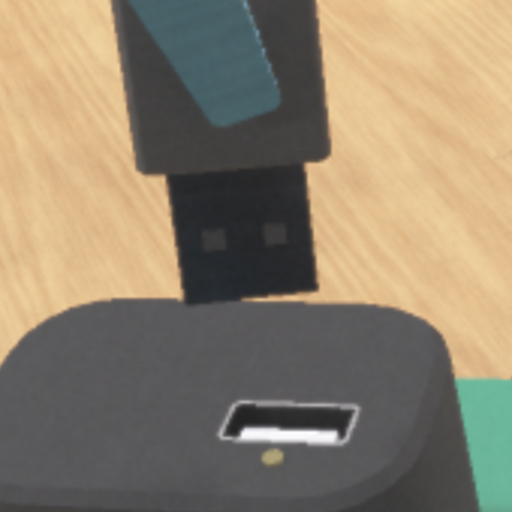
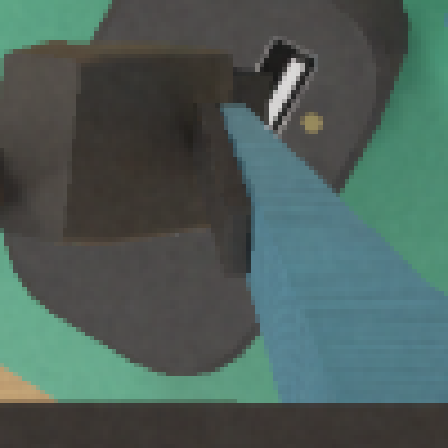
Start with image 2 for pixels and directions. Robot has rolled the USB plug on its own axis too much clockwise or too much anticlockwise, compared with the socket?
anticlockwise
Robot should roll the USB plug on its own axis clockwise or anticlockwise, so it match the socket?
clockwise
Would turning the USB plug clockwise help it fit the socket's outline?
Yes.
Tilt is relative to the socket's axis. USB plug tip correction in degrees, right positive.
-18
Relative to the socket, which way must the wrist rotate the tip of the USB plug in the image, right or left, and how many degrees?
Left, 18 degrees
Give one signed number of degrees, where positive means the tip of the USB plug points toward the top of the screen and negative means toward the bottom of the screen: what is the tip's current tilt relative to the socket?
-9
